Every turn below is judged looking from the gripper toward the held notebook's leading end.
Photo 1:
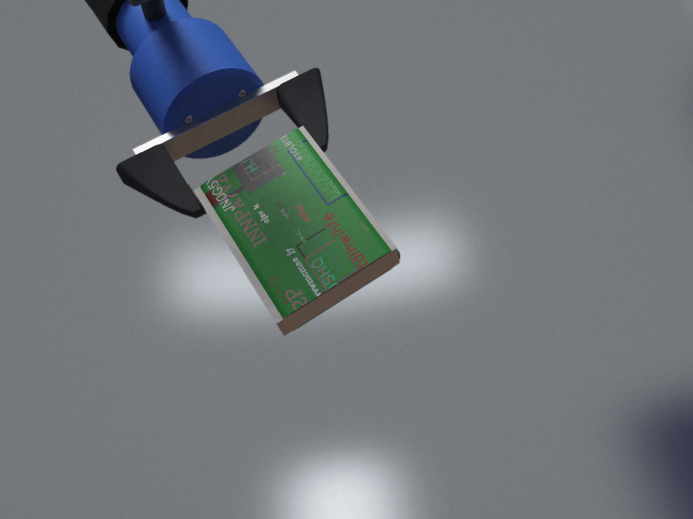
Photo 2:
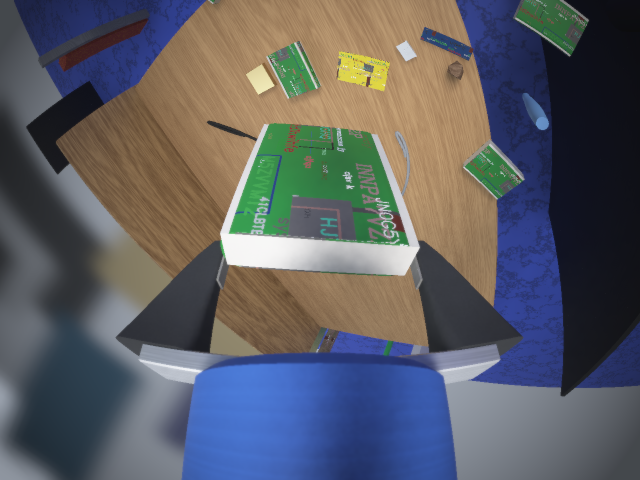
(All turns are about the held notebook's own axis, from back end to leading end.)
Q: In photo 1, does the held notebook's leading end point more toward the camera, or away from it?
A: Toward

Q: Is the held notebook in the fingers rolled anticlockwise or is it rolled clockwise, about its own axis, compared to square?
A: Clockwise

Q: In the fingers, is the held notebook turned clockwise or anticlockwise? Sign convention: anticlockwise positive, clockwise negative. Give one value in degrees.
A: -6
